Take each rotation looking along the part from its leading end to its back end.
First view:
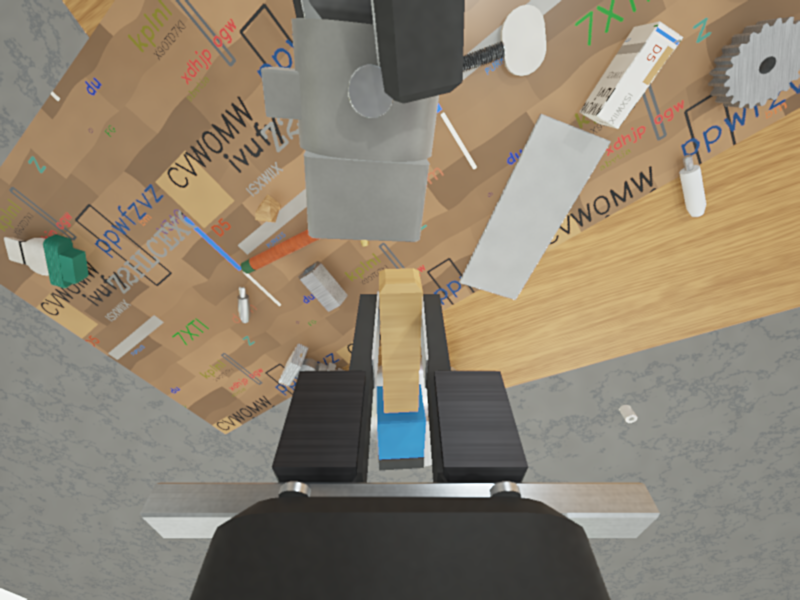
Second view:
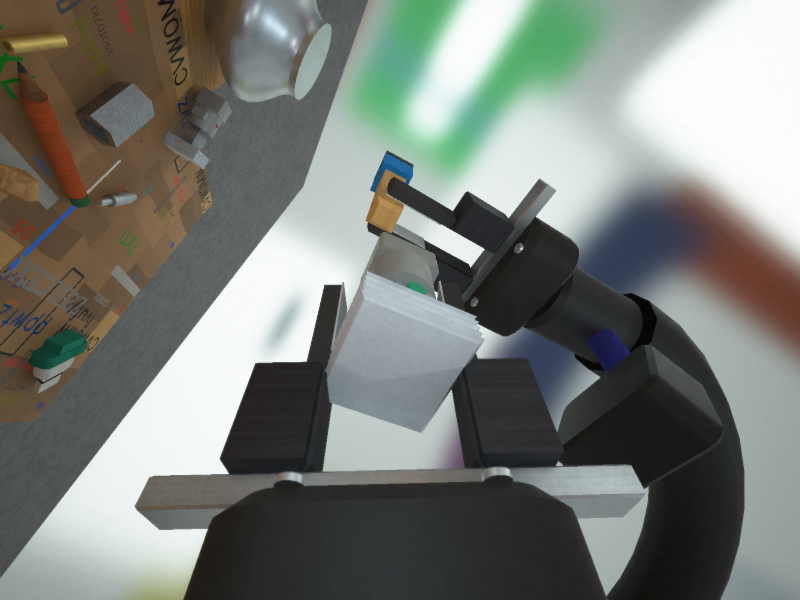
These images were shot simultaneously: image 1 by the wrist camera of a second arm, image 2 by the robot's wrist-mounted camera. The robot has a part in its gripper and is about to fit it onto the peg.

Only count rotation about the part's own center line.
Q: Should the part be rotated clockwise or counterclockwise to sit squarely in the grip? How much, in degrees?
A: clockwise, 24.6°

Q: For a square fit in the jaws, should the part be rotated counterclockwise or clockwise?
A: clockwise
